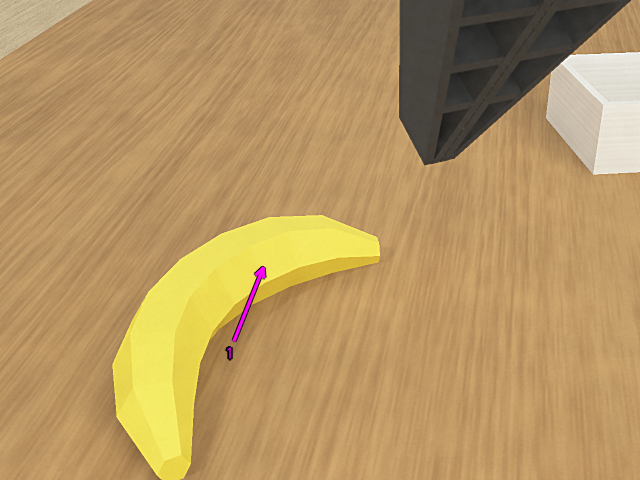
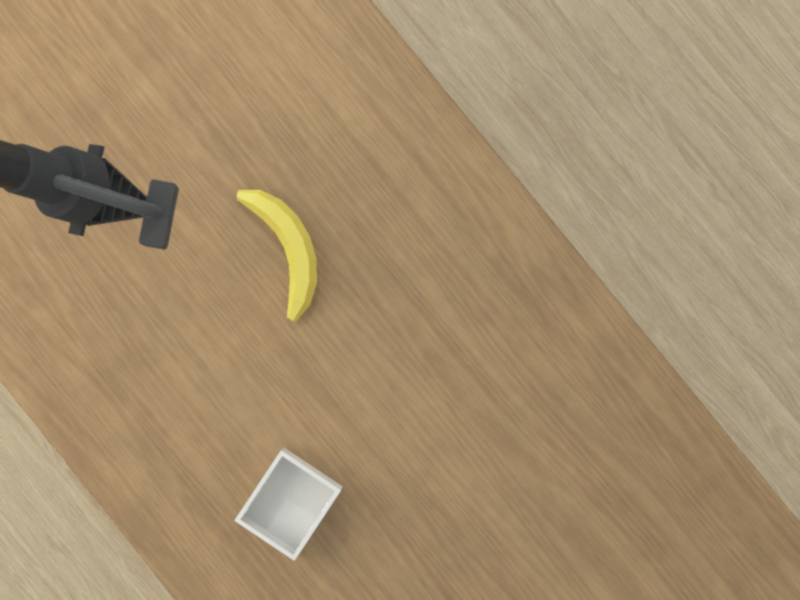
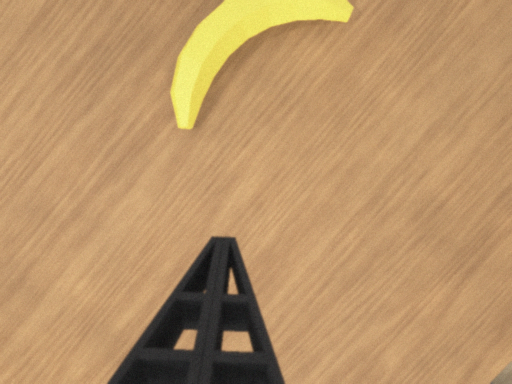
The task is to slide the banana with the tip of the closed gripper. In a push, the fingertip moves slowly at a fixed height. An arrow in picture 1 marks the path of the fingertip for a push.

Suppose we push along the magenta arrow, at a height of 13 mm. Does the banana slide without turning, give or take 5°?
No.
